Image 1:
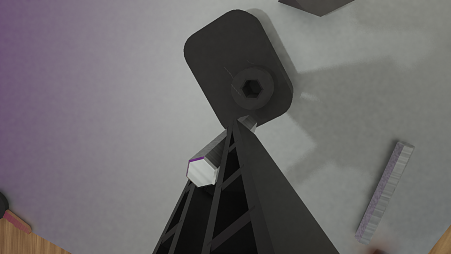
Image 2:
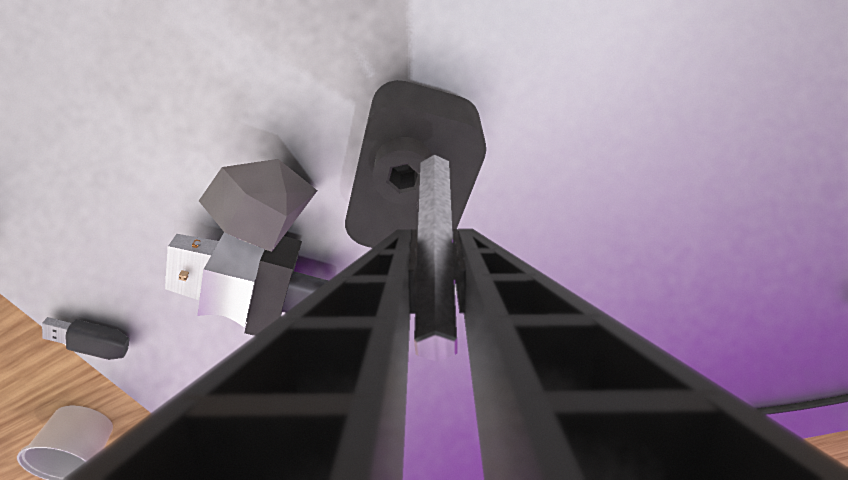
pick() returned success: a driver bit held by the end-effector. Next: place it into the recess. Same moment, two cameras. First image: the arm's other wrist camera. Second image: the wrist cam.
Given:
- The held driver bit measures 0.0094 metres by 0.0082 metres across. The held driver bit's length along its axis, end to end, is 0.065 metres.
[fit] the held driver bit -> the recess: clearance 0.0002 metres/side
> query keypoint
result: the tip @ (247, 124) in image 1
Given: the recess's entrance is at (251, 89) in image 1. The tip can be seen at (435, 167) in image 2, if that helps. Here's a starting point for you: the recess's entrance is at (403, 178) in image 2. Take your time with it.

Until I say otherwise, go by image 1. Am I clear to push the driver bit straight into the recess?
No. Swing the driver bit's back end 3° down in the image, pivoting on its tip. Roll it 19° clockwise, as seen from its back end. Move the driver bit 14 mm up in the image. Then slide it straight in.
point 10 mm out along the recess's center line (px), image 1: (248, 92)
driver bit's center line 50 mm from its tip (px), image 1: (216, 156)
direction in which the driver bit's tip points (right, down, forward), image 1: [0.26, -0.21, 0.94]
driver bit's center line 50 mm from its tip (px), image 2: (435, 292)
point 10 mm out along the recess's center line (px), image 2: (402, 194)
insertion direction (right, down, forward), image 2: [0.00, -0.60, 0.80]
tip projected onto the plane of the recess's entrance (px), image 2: (434, 149)
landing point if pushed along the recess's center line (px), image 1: (251, 118)
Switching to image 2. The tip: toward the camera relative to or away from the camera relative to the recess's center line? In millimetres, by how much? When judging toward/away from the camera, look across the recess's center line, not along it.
toward, 10 mm
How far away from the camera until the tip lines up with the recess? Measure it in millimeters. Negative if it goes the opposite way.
10
